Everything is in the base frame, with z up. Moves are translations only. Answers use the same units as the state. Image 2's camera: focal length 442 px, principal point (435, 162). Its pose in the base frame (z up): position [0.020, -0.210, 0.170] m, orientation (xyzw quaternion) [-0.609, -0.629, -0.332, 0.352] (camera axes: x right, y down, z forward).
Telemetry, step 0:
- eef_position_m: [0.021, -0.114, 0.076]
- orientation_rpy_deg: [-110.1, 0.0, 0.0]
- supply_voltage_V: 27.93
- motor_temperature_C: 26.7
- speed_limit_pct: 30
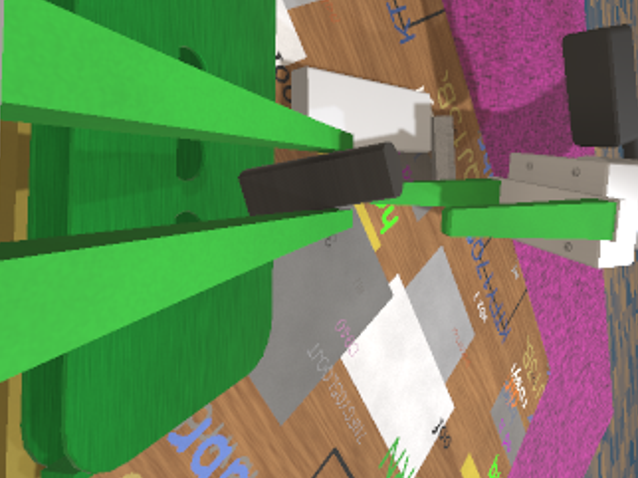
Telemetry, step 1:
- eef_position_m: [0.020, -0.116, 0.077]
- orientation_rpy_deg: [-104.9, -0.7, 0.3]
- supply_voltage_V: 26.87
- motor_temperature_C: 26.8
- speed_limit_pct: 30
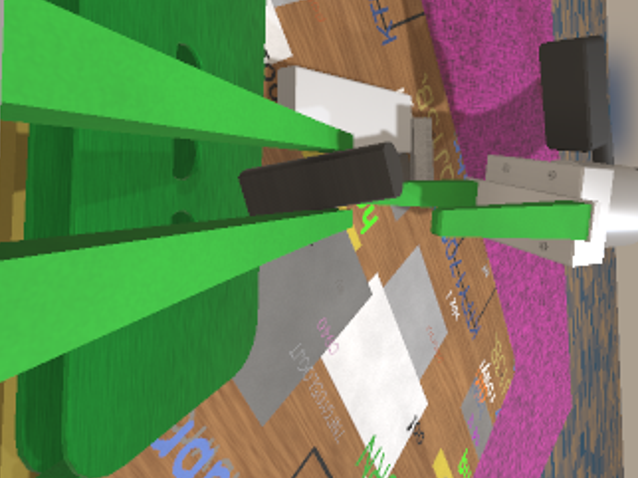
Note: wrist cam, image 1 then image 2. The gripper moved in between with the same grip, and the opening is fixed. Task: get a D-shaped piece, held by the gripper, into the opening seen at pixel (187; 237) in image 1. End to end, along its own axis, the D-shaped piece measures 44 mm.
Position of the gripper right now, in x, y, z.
[0.020, -0.116, 0.077]
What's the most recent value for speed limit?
30%
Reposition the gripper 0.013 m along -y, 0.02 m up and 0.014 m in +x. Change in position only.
[0.014, -0.013, 0.020]
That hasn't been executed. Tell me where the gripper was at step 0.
[0.021, -0.114, 0.076]
